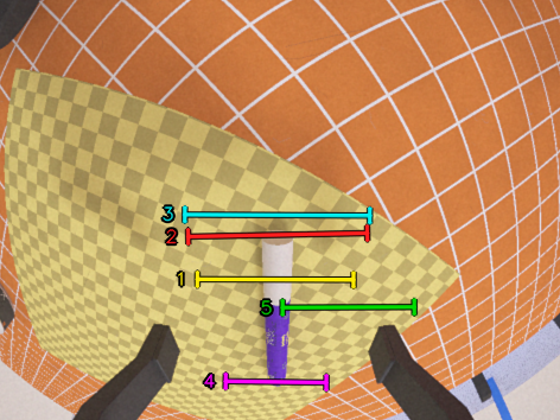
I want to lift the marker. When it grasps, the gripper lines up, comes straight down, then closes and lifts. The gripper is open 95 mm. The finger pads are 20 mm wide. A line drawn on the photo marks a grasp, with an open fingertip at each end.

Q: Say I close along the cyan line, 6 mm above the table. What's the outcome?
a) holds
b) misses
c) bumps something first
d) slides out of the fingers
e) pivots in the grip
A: b
